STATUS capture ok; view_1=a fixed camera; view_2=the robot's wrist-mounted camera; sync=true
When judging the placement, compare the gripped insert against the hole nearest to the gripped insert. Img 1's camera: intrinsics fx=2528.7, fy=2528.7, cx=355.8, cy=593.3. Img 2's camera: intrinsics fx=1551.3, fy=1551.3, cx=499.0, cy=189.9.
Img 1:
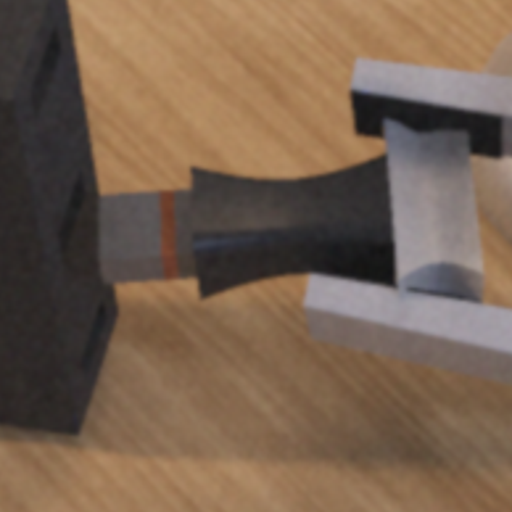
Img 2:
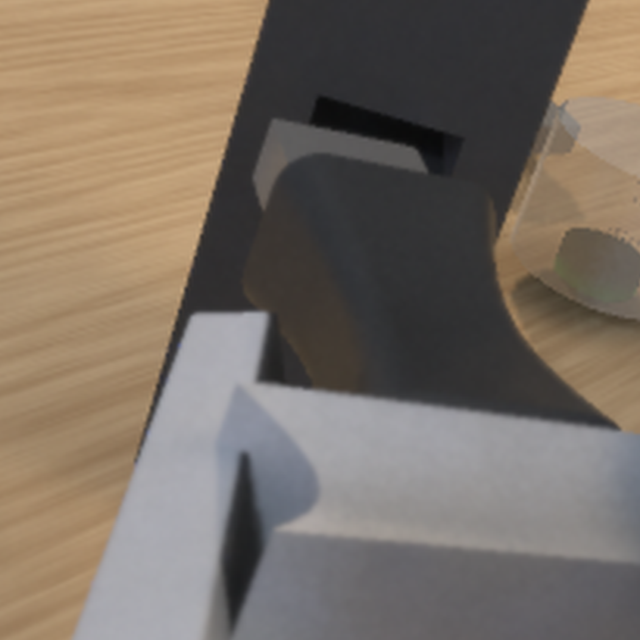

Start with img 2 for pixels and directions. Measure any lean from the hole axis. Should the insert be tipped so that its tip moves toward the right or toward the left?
Its tip should move toward the right.
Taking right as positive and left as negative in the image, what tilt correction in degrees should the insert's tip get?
15°
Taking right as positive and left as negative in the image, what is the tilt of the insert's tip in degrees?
-15°
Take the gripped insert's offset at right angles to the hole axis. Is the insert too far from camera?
No
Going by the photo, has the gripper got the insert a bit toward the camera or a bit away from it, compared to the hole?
A bit toward the camera, 1 mm.
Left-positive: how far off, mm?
5 mm
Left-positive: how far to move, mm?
-5 mm
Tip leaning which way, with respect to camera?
Toward the camera.
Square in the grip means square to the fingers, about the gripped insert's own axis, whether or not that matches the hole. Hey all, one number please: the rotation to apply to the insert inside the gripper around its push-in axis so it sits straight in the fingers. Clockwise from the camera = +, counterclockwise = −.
-23°
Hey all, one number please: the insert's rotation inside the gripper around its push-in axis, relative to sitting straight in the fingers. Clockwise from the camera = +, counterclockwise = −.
23°
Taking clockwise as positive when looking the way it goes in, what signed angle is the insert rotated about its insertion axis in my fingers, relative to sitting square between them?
23°
